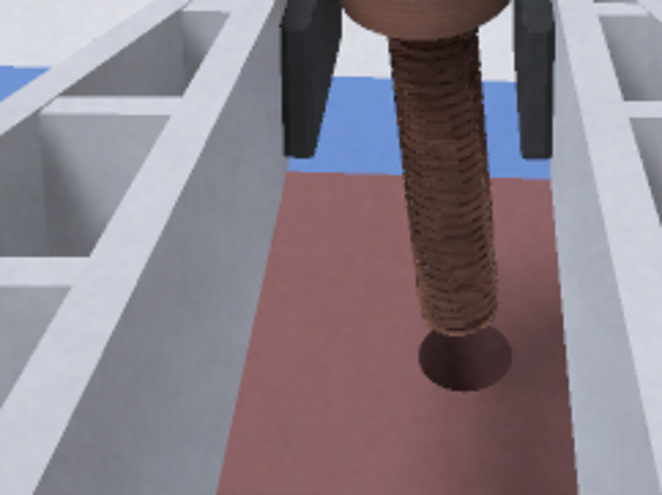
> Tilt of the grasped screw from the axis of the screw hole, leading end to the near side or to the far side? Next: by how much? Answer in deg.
2 deg to the far side

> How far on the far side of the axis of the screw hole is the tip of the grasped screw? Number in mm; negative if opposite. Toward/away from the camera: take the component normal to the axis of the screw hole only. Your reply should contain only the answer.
-2.9

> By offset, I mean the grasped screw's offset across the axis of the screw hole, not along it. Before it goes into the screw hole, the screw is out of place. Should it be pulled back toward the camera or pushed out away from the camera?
Pushed out

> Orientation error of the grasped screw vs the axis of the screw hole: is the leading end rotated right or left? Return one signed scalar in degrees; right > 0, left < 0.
4

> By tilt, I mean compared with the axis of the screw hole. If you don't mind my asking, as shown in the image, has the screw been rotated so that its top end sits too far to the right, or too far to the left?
Its top end sits 4° too far to the left.

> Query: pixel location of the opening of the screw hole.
x=465, y=355

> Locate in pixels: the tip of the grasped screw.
x=459, y=307

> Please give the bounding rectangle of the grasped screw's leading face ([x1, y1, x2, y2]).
[420, 278, 498, 337]

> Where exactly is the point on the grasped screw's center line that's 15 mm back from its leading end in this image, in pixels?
x=444, y=158

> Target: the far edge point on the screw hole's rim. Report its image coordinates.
x=465, y=320

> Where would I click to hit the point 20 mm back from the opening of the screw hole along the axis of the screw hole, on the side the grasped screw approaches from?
x=466, y=161

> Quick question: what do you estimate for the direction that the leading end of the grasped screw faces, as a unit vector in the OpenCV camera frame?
[0.05, 0.80, 0.60]

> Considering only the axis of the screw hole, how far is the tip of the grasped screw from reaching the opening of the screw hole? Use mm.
8.3 mm

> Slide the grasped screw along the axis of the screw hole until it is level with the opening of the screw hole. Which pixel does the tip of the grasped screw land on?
x=458, y=383

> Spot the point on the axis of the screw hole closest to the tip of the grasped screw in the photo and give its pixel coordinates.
x=465, y=279
